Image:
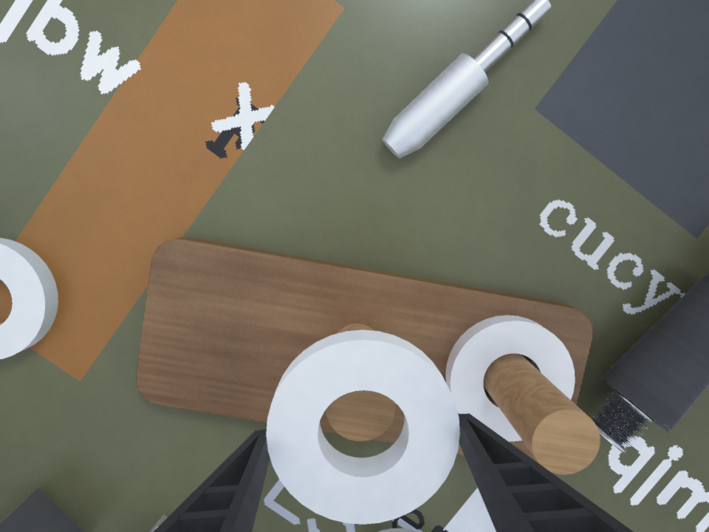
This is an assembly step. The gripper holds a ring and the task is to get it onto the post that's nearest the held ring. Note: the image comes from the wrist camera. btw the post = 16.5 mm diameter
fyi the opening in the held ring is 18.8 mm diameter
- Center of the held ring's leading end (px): (362, 417)
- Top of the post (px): (360, 408)
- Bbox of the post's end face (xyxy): [325, 374, 395, 441]
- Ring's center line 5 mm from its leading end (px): (362, 427)
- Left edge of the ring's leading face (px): (272, 424)
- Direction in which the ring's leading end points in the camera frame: [-0.02, -0.13, 0.99]
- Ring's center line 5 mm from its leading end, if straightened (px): (362, 427)
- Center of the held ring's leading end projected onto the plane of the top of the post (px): (361, 402)
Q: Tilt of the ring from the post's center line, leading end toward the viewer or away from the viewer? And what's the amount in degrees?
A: 0°
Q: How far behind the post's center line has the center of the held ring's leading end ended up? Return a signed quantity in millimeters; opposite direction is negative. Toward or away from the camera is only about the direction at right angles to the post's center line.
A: -1.5
